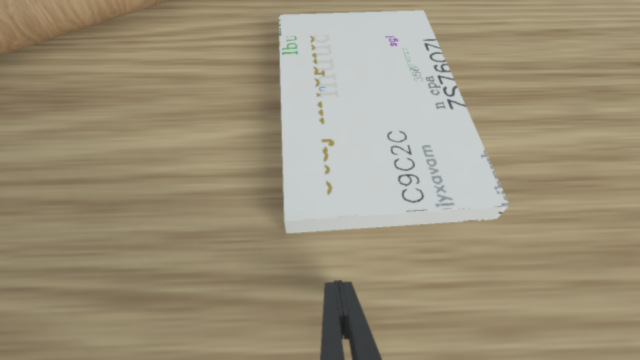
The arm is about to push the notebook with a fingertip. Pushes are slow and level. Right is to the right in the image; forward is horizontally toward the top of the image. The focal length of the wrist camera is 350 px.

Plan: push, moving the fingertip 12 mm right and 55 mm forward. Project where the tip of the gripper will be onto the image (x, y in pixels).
[361, 167]

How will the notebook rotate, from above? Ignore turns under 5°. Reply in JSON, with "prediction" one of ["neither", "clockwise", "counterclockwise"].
{"prediction": "neither"}

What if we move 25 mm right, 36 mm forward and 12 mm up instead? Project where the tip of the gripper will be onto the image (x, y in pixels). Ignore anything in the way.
[400, 190]

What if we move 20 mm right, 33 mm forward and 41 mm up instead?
[404, 148]
